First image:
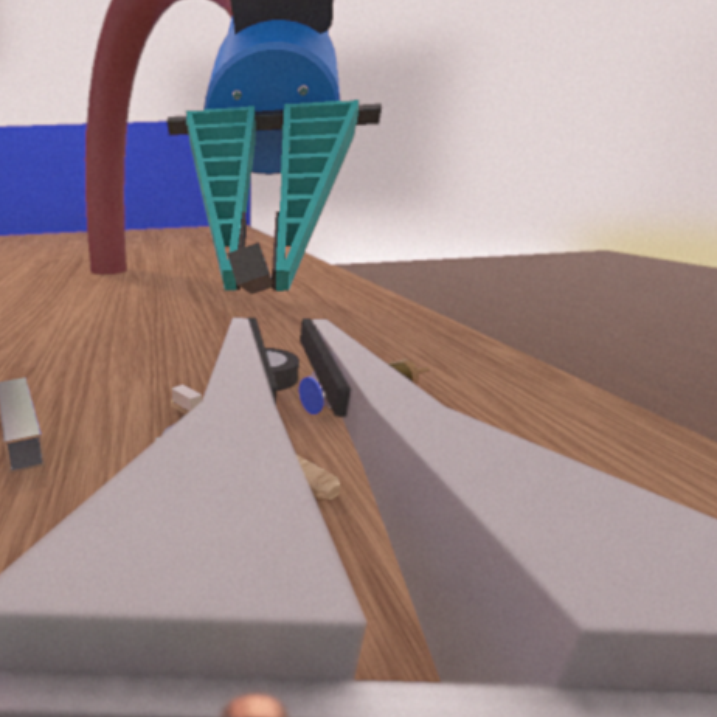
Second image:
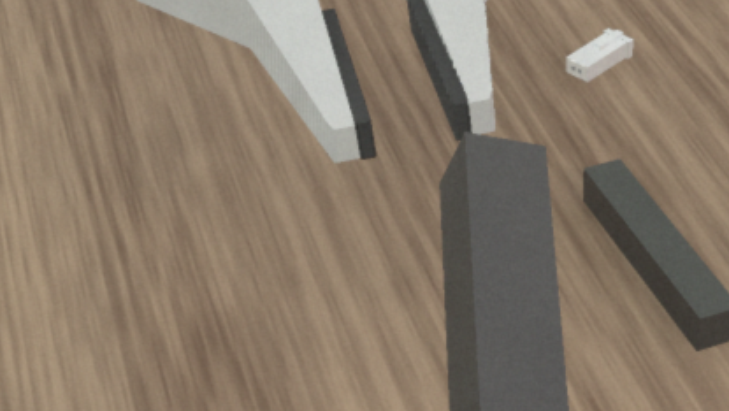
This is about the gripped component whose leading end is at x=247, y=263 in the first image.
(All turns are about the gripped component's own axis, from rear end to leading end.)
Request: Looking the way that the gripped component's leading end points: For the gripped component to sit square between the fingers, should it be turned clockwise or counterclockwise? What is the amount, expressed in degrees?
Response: counterclockwise, 19°

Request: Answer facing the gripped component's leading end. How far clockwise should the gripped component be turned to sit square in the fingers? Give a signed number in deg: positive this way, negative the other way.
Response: 19

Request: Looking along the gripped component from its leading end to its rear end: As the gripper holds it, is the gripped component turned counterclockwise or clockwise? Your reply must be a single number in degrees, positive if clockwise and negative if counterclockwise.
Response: -19

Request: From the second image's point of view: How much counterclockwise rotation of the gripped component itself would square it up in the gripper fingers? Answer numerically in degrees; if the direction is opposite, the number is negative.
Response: 19
